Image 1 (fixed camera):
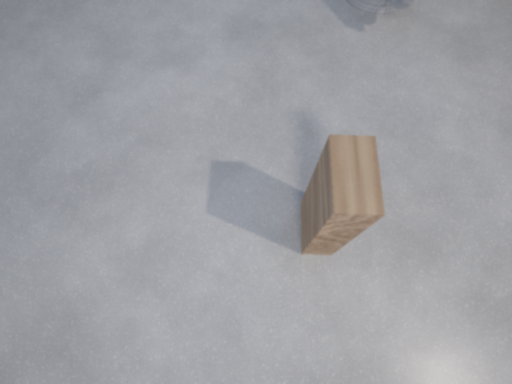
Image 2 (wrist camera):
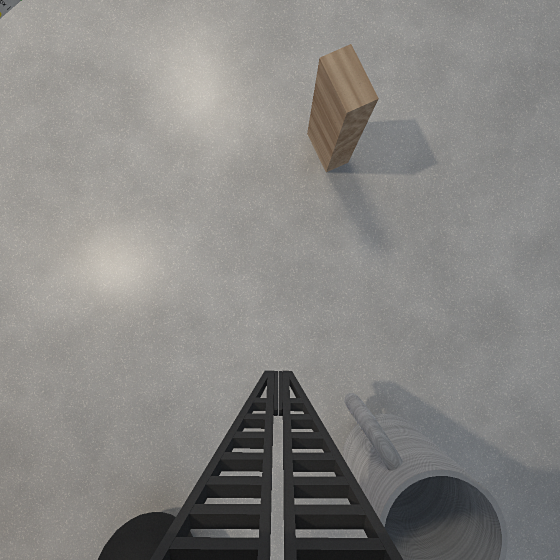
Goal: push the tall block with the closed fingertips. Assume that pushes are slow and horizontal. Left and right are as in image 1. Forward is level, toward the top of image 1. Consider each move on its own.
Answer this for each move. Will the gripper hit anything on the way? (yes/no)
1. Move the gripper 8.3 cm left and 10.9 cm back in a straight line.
no
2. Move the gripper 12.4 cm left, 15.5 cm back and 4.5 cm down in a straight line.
yes
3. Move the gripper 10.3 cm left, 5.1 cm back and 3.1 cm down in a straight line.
no
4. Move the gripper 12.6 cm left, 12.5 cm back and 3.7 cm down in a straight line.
yes
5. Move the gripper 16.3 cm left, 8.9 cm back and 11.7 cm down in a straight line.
yes
